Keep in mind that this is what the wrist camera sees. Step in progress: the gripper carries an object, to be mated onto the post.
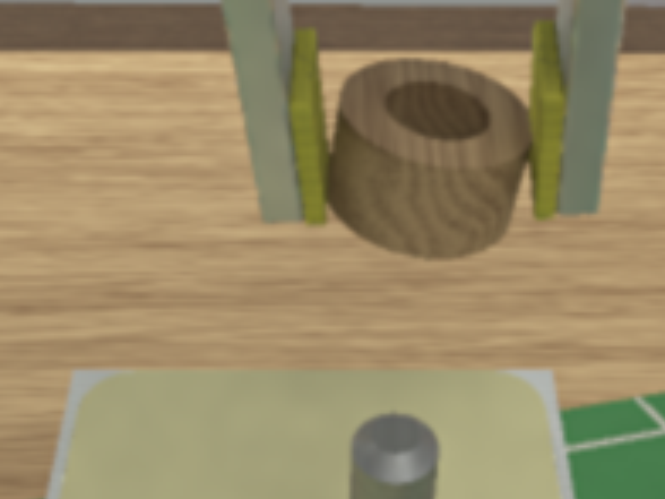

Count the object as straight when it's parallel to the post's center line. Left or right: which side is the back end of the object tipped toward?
Right
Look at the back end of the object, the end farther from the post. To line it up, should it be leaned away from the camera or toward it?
Toward it
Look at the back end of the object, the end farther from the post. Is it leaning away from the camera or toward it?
Away
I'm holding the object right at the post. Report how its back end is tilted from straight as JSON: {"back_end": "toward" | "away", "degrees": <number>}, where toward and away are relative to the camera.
{"back_end": "away", "degrees": 4}
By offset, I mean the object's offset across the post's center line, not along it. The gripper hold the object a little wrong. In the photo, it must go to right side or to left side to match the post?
Left side
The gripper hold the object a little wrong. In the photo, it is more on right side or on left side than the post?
Right side
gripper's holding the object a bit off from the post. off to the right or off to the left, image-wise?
to the right
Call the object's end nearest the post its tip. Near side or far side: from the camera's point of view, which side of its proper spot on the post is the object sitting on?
Far side
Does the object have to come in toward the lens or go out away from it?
in
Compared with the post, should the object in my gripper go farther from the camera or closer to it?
It should go closer to the camera.
